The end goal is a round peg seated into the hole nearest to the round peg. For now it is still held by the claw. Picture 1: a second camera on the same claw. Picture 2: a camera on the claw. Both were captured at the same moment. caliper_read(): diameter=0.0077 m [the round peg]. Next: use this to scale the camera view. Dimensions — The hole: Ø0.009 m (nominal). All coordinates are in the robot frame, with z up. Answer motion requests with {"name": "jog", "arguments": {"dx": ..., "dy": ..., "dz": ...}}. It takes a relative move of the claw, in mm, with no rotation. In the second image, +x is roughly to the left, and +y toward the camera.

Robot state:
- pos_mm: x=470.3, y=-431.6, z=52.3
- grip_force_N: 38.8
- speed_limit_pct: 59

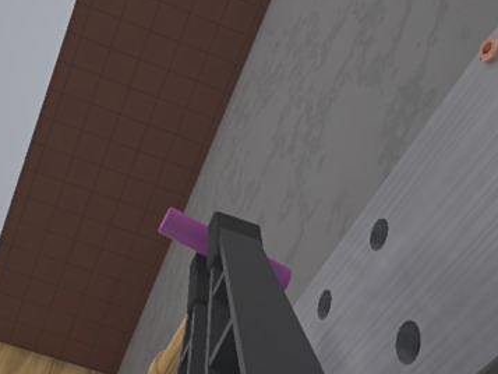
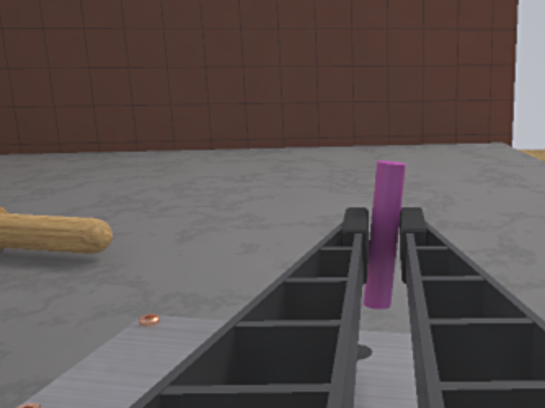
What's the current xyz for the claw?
x=470.3, y=-431.6, z=52.3

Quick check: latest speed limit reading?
59%
